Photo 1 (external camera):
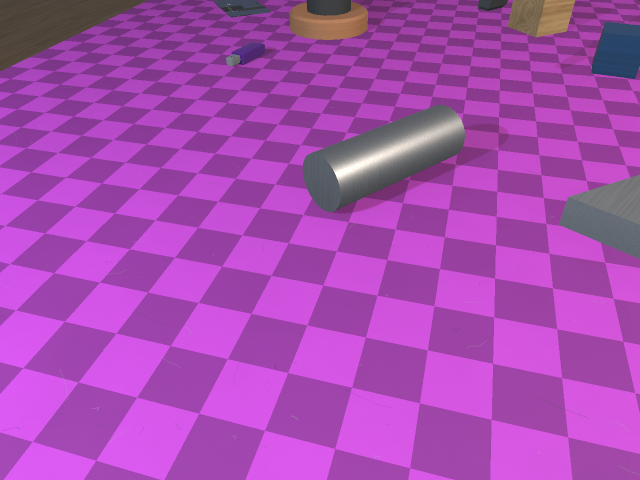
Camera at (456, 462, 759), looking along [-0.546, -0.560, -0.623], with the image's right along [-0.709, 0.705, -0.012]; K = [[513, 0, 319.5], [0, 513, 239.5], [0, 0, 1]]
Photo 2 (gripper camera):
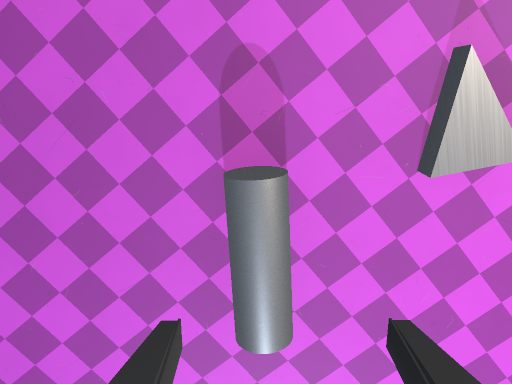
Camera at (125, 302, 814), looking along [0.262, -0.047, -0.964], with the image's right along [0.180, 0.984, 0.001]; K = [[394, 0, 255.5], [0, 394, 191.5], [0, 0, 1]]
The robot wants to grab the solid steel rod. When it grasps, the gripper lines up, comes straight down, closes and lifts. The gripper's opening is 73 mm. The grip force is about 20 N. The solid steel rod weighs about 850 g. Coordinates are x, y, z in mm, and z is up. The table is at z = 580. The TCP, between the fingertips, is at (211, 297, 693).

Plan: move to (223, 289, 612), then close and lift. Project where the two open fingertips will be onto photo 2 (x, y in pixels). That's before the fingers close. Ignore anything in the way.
(197, 265) and (327, 264)

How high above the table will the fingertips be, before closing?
32 mm

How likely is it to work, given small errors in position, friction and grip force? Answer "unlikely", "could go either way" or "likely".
unlikely

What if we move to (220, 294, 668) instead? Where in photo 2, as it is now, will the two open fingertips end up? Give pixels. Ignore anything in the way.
(190, 317) and (364, 317)

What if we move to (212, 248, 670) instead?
(78, 320) and (253, 319)
